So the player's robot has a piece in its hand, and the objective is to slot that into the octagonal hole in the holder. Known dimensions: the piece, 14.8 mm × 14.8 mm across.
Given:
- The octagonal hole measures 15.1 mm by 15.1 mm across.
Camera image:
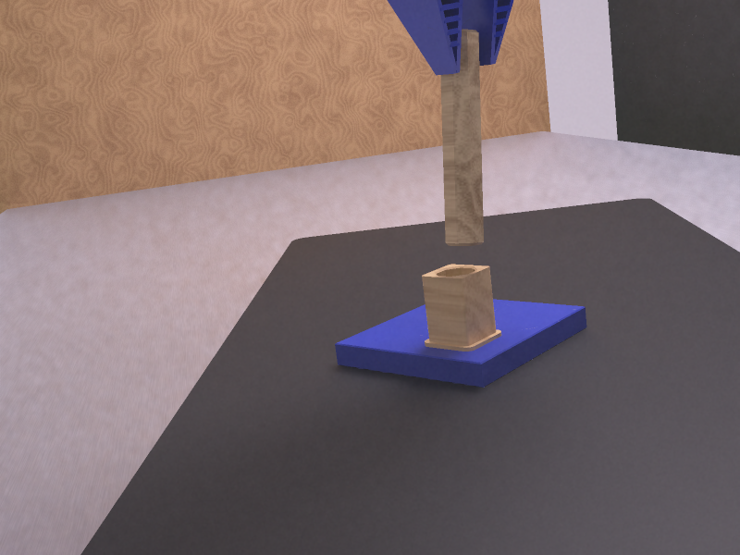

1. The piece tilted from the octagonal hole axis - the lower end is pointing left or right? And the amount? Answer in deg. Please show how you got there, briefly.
Lower end at (464, 244)
50 mm back along its center line: (461, 115)
If it were straight, that would be at (450, 116)
The difference has a component of 10.5 px right
At about 2.63 px/mm, that's 10.5 / 2.63 = 4.0 mm
Its top leans asin(4.0 / 50) = 5° that way, so its lower end points left
So: left, 5°

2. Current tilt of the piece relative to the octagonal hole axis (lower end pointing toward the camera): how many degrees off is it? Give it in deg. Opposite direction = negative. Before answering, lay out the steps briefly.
If it were straight, the piece would be seen about 79° from end-on
It's seen about 85° from end-on
Its top leans 85 - 79 = 6° away from the camera, so its lower end points toward the camera
So: 6

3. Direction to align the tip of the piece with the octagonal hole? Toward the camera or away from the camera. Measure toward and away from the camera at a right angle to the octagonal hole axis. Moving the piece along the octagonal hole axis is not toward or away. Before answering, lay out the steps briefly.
Lower end at (464, 244), octagonal hole at (455, 271)
Gap along the axis ≈ 11.1 mm
Pushed straight in, it lands at (467, 272)
Its miss has a component of 2.2 px toward the camera
Scale that way ≈ 0.56 px/mm
Offset = 2.2 / 0.56 = 3.9 mm
So: away
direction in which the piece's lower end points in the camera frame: [0.04, 0.99, 0.11]
